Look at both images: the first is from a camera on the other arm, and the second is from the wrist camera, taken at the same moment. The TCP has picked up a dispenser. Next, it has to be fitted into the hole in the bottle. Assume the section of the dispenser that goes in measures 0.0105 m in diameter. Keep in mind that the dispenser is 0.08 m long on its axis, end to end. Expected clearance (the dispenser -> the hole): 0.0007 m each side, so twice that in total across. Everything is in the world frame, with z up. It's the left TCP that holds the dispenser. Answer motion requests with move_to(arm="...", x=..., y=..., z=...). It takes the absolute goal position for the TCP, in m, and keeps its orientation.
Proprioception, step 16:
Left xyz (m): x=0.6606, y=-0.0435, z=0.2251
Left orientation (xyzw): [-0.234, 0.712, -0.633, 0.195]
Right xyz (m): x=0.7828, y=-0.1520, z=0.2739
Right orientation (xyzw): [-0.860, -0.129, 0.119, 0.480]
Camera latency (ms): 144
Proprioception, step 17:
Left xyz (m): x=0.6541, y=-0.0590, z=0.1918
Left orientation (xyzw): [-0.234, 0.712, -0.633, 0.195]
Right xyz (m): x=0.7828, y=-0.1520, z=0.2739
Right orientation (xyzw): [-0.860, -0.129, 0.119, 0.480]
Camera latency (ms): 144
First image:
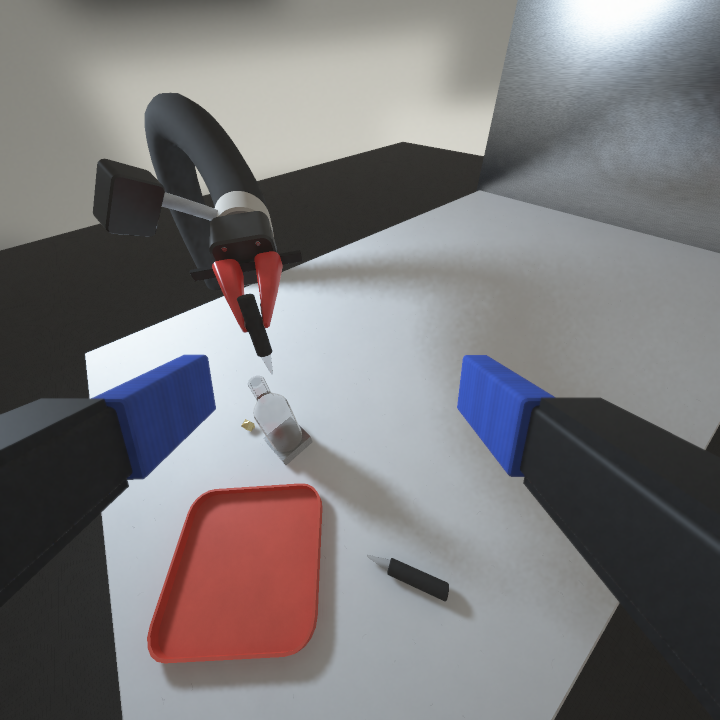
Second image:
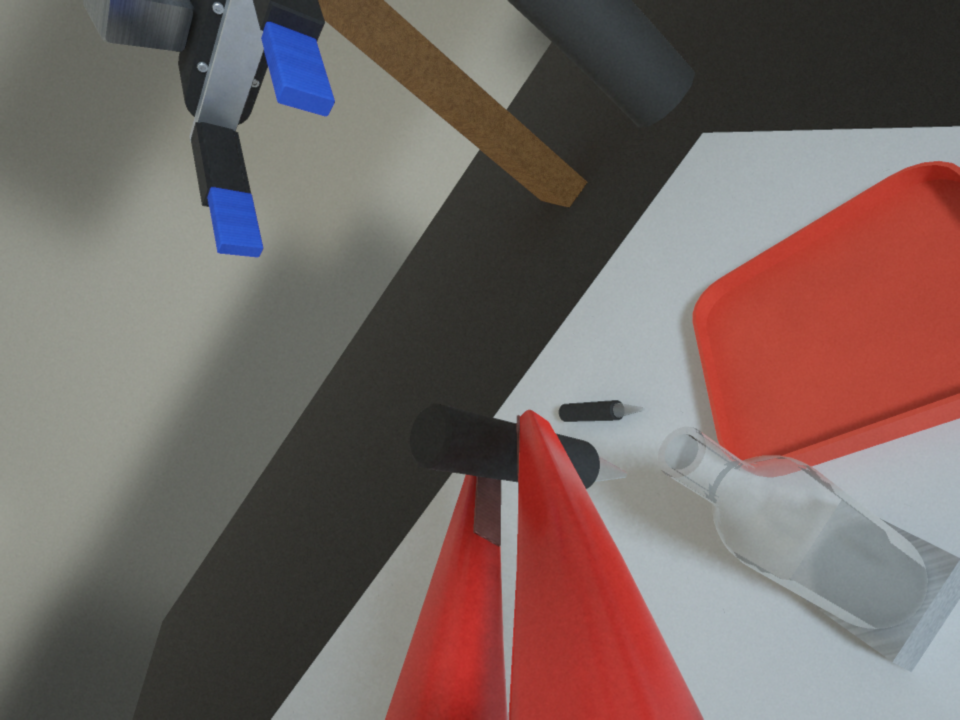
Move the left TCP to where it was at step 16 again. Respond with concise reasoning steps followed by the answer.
Now at x=0.6541, y=-0.0590, z=0.1918
Move by x=0.0065, y=0.0155, z=0.0333
x: 0.6541 + 0.0065 = 0.6606
y: -0.0590 + 0.0155 = -0.0435
z: 0.1918 + 0.0333 = 0.2251
=> move_to(arm="left", x=0.6606, y=-0.0435, z=0.2251)
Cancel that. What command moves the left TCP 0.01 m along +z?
move_to(arm="left", x=0.6541, y=-0.0590, z=0.2018)
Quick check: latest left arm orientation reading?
[-0.234, 0.712, -0.633, 0.195]
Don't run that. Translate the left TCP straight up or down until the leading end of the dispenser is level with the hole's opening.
move_to(arm="left", x=0.6541, y=-0.0590, z=0.1860)
